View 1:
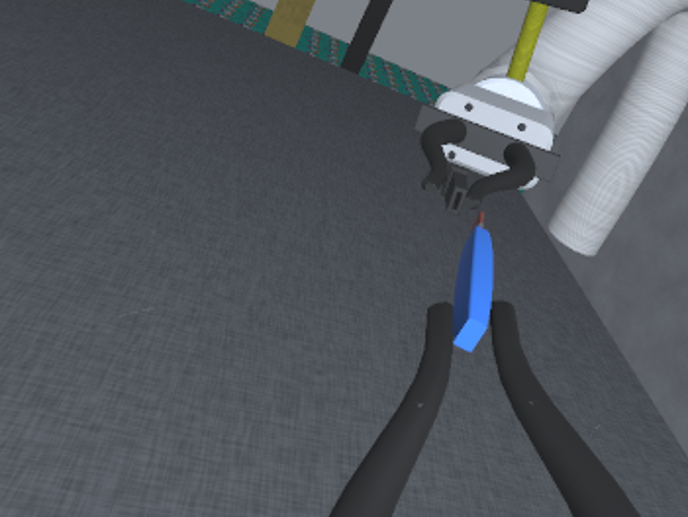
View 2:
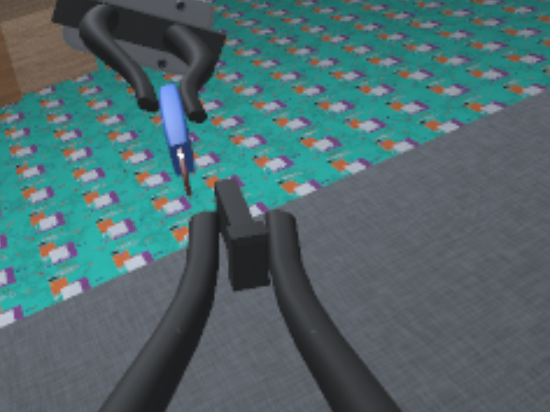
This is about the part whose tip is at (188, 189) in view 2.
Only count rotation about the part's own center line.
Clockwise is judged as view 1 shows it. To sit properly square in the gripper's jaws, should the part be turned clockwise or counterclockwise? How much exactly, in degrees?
30 deg counterclockwise
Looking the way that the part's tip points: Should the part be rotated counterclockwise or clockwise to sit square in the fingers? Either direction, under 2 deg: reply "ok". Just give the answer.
counterclockwise
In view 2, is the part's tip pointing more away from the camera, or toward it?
toward
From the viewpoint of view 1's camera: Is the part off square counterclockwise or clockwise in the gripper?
clockwise
